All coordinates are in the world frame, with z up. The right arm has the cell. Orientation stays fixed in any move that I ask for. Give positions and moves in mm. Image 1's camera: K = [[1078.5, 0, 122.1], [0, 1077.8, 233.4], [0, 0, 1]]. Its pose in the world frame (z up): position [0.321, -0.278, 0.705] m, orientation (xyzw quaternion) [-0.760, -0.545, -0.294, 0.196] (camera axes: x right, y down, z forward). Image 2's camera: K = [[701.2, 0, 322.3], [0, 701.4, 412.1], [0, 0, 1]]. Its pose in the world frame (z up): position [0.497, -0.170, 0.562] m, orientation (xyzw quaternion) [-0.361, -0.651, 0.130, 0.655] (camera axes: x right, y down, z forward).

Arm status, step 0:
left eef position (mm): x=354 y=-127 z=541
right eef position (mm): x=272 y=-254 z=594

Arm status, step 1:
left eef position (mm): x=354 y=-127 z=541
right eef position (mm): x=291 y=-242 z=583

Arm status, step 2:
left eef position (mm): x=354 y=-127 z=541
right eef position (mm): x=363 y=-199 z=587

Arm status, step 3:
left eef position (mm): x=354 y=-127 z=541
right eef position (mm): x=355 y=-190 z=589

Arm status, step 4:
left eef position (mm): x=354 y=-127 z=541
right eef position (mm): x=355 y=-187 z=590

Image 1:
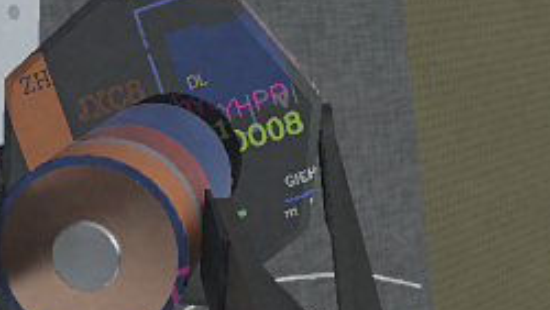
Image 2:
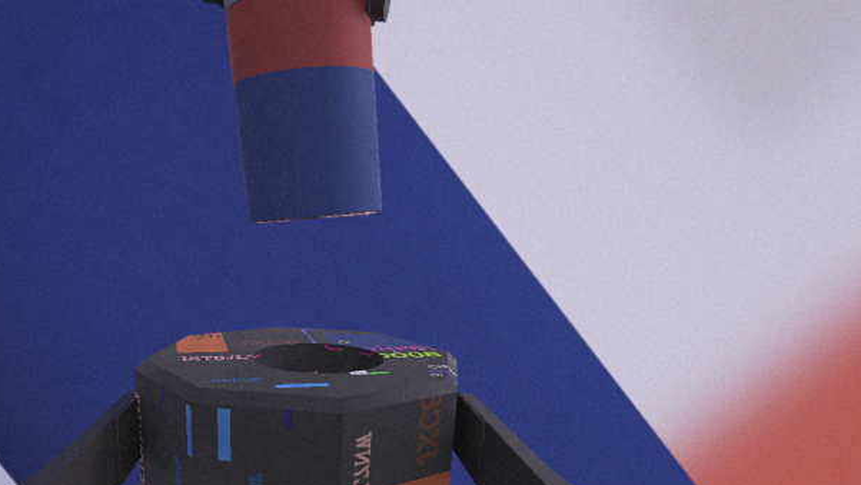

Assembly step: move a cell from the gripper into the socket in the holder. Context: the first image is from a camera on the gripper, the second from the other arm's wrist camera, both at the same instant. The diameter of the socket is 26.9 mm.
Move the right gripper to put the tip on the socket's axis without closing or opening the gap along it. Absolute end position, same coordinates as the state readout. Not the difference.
x=358 y=-186 z=591
